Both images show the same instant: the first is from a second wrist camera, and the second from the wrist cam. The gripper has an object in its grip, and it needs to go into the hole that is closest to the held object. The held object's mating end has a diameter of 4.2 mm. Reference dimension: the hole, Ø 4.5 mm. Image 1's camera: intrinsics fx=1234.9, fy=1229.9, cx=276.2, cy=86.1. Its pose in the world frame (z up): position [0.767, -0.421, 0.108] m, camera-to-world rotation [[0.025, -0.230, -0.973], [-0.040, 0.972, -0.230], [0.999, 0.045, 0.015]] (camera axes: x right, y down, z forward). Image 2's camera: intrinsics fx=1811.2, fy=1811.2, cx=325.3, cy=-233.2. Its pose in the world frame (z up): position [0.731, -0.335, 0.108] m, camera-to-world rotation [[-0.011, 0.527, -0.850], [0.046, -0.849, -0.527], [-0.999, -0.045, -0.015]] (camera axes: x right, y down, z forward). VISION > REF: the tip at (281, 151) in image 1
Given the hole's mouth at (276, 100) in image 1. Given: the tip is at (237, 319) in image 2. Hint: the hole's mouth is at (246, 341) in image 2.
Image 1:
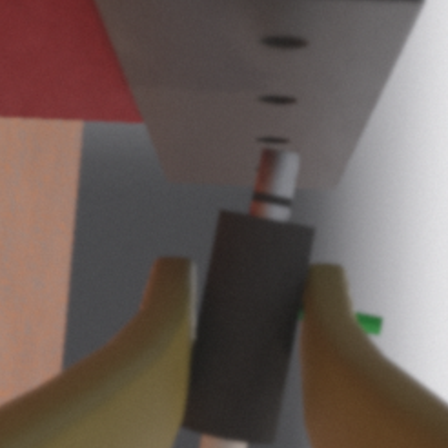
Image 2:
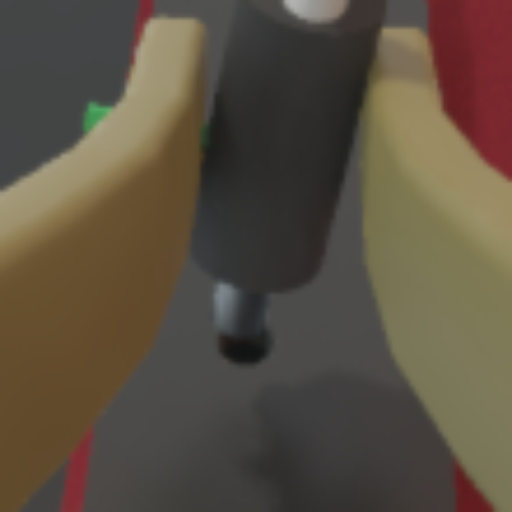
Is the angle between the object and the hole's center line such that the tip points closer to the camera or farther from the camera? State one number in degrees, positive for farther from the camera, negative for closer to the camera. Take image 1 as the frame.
-7
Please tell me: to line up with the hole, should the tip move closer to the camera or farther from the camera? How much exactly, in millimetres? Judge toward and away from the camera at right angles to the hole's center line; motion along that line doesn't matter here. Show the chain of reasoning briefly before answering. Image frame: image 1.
Image 1: tip at (281, 151), hole at (276, 100)
Image 2: tip at (237, 319), hole at (246, 341)
Let g be the gap along the axis, d the offset away from image 1's camera, and s the offset to the right in image 1
s ≈ 0.7 mm
In image 1 it looks 5.5 mm out along the axis: 0.98 g + 0.22 d = 5.5
In image 2 it looks 1.6 mm out along the axis: 0.65 g + 0.76 d = 1.6
Solving: g = 6.4 mm, d = -3.3 mm
Answer: Farther, 3.3 mm
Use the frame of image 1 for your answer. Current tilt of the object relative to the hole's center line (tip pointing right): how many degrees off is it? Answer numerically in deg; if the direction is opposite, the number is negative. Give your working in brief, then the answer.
Tip at (281, 151)
30 mm back along its center line: (226, 429)
If it were straight, that would be at (269, 438)
The difference has a component of 44.1 px left
At about 9.62 px/mm, that's 44.1 / 9.62 = 4.6 mm
Its back end leans asin(4.6 / 30) = 9° that way, so its tip points right
Answer: 9
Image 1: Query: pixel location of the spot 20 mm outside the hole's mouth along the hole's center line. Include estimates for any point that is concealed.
(269, 279)
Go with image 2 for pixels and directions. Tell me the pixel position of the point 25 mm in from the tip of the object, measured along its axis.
(299, 51)
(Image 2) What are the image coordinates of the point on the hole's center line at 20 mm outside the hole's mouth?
(252, 158)
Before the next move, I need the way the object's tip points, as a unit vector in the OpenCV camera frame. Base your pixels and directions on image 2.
[-0.20, 0.89, 0.41]
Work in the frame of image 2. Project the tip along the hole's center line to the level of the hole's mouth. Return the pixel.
(236, 375)
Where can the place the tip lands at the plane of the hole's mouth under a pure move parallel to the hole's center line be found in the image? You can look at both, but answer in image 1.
(283, 93)
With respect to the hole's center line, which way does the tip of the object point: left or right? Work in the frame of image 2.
Left
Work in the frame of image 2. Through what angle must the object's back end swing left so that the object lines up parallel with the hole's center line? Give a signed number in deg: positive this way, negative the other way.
9
